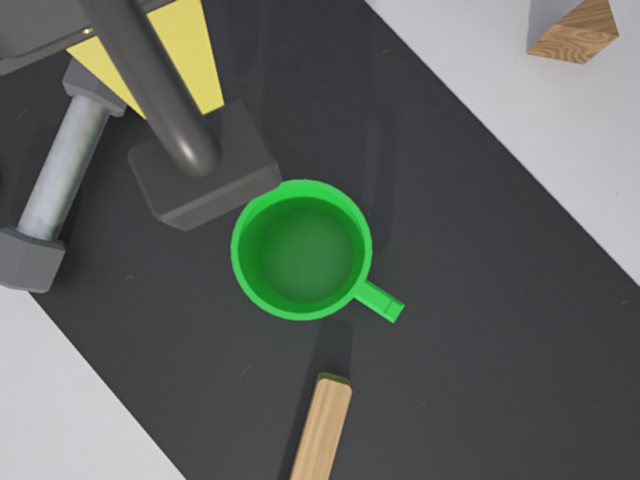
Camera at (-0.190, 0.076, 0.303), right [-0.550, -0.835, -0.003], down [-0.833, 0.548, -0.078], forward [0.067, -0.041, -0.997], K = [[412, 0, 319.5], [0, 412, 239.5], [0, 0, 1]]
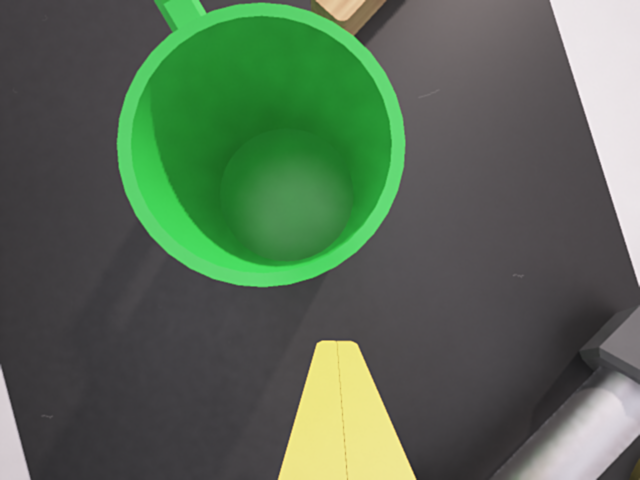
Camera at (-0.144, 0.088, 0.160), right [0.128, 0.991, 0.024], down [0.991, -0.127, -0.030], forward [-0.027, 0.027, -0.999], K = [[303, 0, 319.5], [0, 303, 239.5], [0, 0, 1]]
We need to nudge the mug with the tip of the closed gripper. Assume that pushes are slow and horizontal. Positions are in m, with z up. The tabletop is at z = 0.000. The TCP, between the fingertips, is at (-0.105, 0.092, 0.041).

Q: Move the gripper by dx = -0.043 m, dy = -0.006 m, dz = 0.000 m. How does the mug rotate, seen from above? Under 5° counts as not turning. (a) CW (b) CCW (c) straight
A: c

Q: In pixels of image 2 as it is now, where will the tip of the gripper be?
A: (307, 237)
